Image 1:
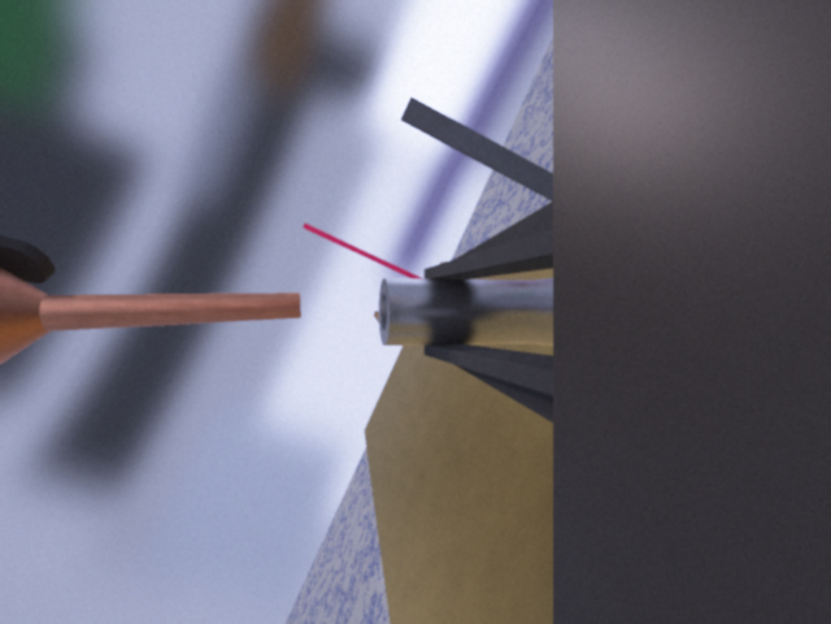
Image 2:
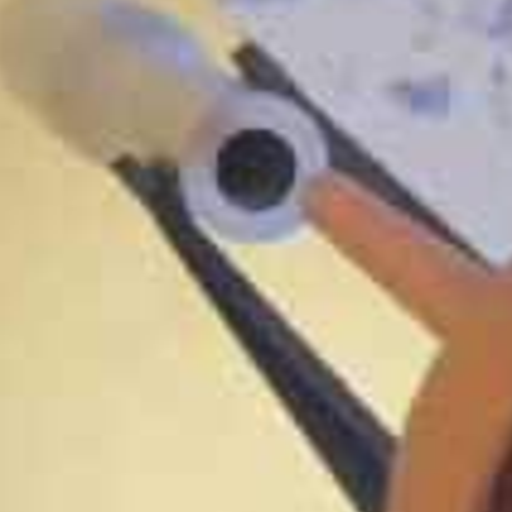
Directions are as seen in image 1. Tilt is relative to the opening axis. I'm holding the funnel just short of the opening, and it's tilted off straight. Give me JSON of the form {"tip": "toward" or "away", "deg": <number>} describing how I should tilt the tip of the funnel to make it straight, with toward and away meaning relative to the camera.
{"tip": "toward", "deg": 2}
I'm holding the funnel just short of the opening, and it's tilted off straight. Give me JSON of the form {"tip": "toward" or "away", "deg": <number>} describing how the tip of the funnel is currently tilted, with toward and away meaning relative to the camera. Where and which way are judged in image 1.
{"tip": "away", "deg": 2}
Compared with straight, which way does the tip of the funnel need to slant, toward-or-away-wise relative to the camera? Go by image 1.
Toward the camera
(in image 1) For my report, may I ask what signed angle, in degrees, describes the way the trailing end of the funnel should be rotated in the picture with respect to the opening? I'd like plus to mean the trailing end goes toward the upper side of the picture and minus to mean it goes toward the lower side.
+2°
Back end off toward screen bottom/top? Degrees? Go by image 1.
Toward screen bottom, 2°
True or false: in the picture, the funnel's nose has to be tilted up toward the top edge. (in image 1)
False
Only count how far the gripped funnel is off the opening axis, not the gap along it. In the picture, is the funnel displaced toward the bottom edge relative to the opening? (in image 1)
No
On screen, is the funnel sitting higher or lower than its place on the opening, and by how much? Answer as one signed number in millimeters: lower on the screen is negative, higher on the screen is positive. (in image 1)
+1 mm
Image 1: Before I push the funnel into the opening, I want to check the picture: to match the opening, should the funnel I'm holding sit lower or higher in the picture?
lower
